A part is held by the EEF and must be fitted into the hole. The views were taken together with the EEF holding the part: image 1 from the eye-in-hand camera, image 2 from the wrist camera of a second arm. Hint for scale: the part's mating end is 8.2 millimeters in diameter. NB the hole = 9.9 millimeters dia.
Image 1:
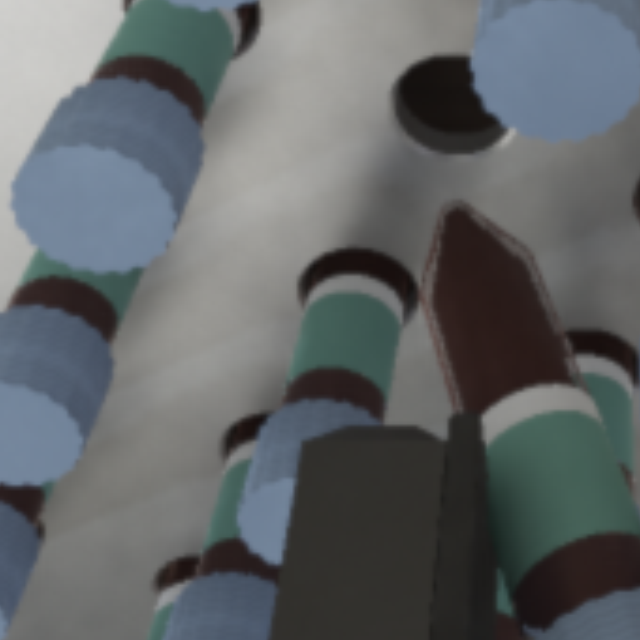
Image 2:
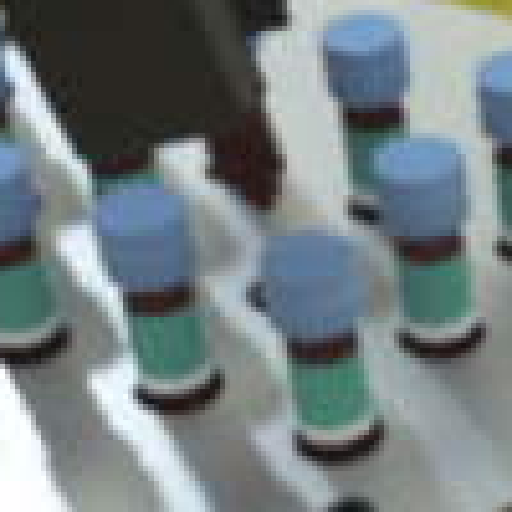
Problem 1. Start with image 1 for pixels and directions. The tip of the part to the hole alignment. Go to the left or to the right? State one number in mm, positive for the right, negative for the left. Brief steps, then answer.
Tip at (453, 209), hole at (454, 109)
Gap along the axis ≈ 12.1 mm
Pushed straight in, it lands at (467, 110)
Its miss has a component of 13.4 px to the right
Scale that way ≈ 12.47 px/mm
Offset = 13.4 / 12.47 = 1.1 mm
Answer: -1.1
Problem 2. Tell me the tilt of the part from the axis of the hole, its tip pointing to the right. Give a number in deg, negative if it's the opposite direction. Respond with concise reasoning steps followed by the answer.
Tip at (453, 209)
30 mm back along its center line: (580, 570)
If it were straight, that would be at (400, 576)
The difference has a component of 179.4 px to the right
At about 18.32 px/mm, that's 179.4 / 18.32 = 9.8 mm
Its rear end leans asin(9.8 / 30) = 19° that way, so its tip points to the left
Answer: -19
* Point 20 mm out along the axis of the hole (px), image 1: (426, 284)
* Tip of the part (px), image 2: (268, 208)
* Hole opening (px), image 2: (287, 291)
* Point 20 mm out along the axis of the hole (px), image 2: (260, 144)
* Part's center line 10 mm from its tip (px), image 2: (245, 151)
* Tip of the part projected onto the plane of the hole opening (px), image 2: (284, 295)
